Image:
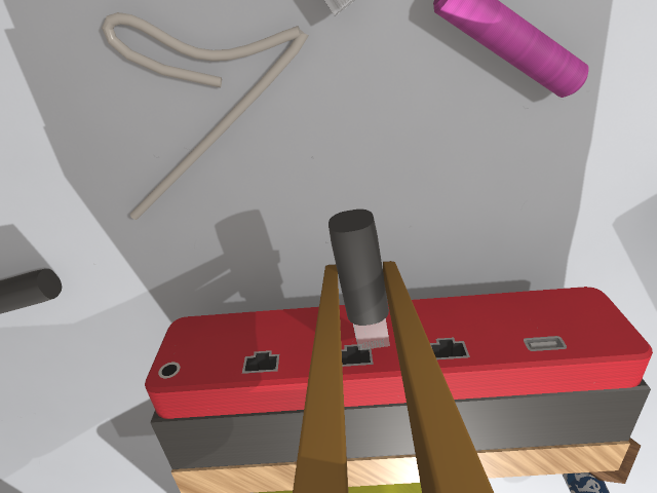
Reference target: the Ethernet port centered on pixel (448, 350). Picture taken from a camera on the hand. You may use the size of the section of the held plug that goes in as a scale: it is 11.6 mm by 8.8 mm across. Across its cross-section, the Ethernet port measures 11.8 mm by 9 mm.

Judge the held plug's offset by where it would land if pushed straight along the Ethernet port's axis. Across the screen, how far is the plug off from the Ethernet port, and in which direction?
27.8 mm to the left

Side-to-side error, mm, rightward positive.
-27.8 mm

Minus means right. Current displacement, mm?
27.8 mm

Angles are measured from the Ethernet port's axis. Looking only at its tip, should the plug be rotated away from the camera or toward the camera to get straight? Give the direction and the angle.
Toward the camera, 2°

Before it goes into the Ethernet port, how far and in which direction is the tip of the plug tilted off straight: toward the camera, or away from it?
2° away from the camera

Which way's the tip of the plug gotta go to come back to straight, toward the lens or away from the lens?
Toward

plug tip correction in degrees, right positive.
-6

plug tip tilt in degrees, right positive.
6

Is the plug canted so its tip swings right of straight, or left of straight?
Right

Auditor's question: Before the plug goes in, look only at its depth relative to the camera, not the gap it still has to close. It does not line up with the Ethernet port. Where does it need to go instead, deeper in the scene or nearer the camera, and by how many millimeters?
Deeper in the scene, 4.8 mm

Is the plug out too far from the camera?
No
